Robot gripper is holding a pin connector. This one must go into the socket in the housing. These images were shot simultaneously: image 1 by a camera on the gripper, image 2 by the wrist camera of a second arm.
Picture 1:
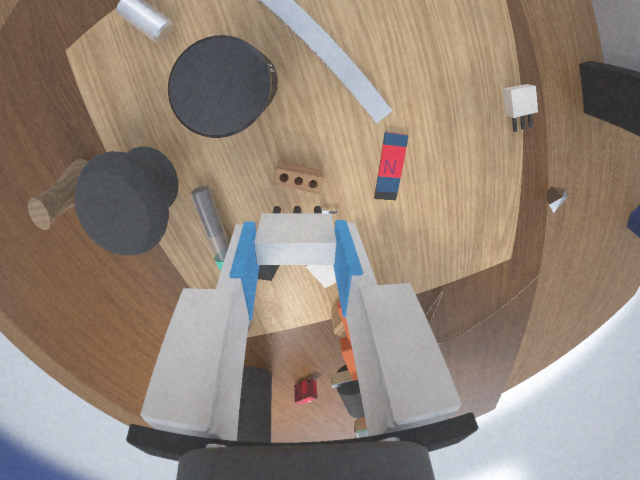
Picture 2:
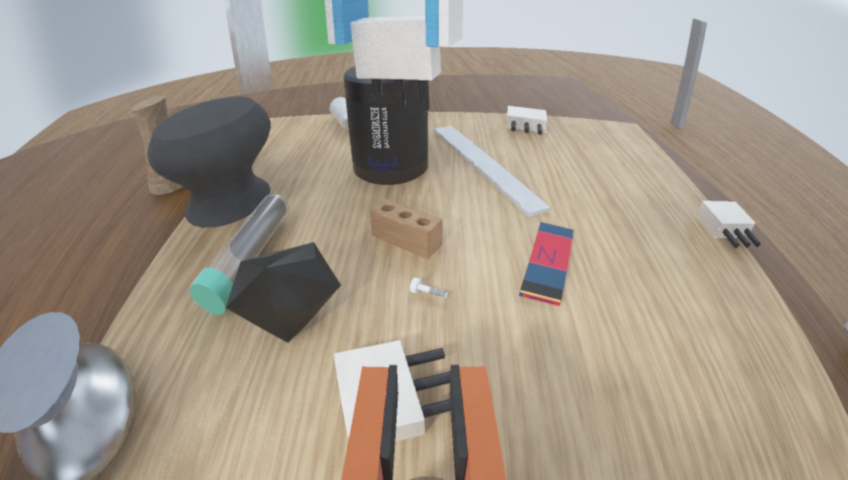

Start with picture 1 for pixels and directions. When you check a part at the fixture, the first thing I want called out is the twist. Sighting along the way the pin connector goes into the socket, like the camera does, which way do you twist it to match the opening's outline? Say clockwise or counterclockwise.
clockwise
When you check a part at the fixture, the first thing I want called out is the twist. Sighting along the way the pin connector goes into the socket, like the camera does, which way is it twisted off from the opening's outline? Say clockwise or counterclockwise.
counterclockwise
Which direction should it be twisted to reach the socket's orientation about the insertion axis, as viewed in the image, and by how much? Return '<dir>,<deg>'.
clockwise,14
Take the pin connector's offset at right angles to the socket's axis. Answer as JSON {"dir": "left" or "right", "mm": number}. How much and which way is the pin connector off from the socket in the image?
{"dir": "left", "mm": 2}
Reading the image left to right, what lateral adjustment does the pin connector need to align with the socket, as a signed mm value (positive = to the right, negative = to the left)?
+2 mm
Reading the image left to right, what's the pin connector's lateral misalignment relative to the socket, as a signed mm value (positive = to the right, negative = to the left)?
-2 mm
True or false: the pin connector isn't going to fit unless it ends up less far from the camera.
False
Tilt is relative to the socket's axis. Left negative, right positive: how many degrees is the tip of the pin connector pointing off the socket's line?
2°
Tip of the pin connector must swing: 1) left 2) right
1
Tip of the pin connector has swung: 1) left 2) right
2
